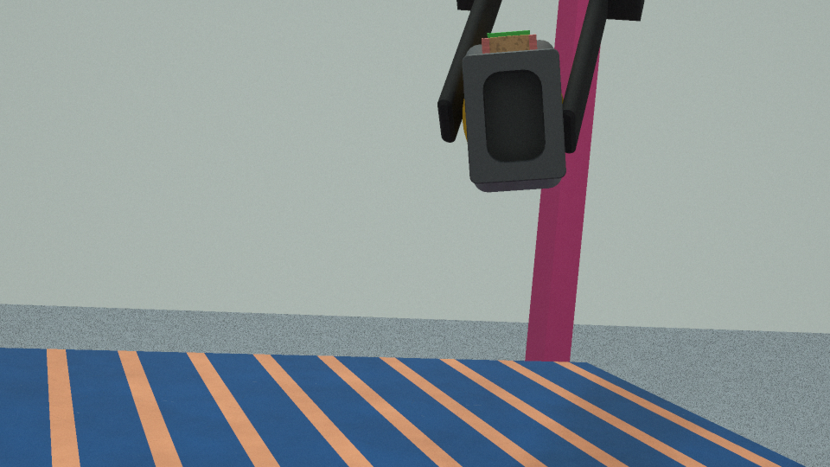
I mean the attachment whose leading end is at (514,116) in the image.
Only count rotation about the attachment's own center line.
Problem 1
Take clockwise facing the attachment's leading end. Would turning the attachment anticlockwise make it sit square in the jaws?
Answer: no

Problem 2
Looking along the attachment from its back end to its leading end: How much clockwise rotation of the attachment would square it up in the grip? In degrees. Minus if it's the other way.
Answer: -8.9
